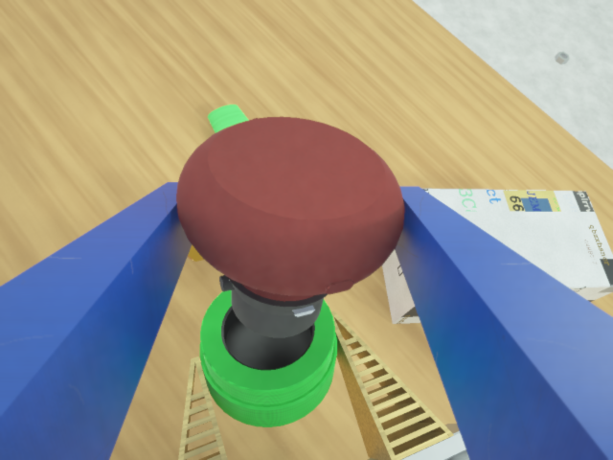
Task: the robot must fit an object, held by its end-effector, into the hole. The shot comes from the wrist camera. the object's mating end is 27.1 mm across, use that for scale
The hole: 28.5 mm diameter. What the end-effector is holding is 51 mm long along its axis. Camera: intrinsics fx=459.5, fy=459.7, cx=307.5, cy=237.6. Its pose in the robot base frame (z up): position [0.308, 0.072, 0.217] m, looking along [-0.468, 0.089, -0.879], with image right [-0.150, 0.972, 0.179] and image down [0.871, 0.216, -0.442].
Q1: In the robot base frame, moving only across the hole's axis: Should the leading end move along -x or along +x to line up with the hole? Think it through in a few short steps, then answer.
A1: Move right ≈ -2.8 mm, along [-0.22, 0.97, 0.12]
Move to the far side ≈ -0.7 mm, along [-0.94, -0.18, -0.29]
x: -2.8 × -0.22 + -0.7 × -0.94 = 1.3 mm
Answer: +x

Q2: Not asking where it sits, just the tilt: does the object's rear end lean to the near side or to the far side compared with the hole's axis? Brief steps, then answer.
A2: If it were straight, the object would be seen about 35° from end-on
It's seen about 39° from end-on
Its rear end leans 39 - 35 = 4° to the far side, so its leading end points to the near side
Answer: Far side

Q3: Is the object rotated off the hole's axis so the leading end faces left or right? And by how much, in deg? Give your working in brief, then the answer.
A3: Leading end at [276, 302]
50 mm back along its center line: [298, 163]
If it were straight, that would be at [272, 171]
The difference has a component of 26.3 px right
At about 4.44 px/mm, that's 26.3 / 4.44 = 5.9 mm
Its rear end leans asin(5.9 / 50) = 7° that way, so its leading end points left
Answer: Left, 7°

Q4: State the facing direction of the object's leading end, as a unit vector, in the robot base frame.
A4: [0.34, 0.07, -0.94]

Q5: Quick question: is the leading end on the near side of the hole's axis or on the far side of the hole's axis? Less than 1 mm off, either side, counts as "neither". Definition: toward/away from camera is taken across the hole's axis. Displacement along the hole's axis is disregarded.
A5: neither

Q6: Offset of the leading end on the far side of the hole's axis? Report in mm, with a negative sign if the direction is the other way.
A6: +0.7

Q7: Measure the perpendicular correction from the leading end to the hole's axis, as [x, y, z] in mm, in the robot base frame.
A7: [1.3, -2.6, -0.1]

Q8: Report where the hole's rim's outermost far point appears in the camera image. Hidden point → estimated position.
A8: [267, 291]

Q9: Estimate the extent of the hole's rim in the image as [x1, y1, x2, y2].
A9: [223, 291, 312, 368]

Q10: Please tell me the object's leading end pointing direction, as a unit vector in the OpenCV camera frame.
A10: [-0.15, 0.73, 0.67]

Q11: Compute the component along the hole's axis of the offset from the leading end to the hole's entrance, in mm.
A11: 12.5 mm

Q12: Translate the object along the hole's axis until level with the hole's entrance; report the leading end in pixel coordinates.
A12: [276, 324]
